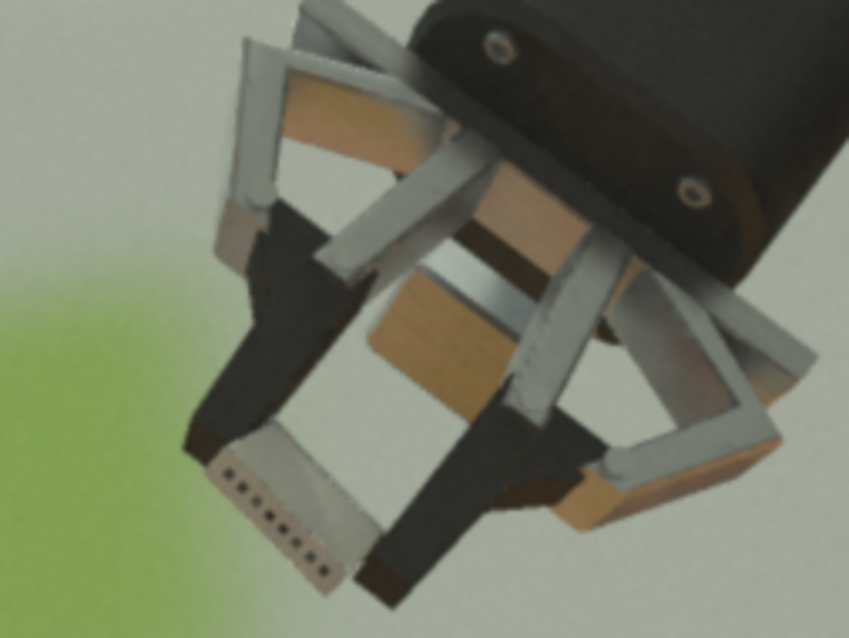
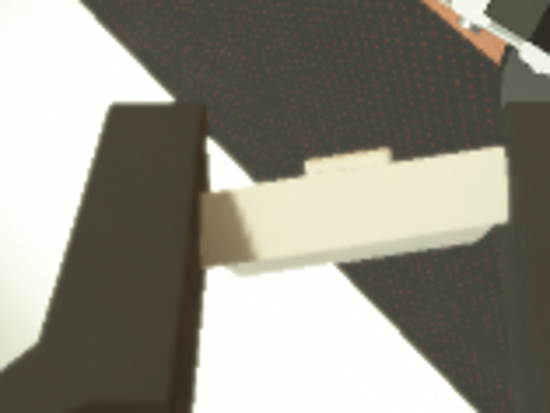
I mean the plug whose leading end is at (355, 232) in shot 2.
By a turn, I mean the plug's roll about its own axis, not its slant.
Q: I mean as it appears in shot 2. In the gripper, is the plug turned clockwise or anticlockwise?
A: Anticlockwise
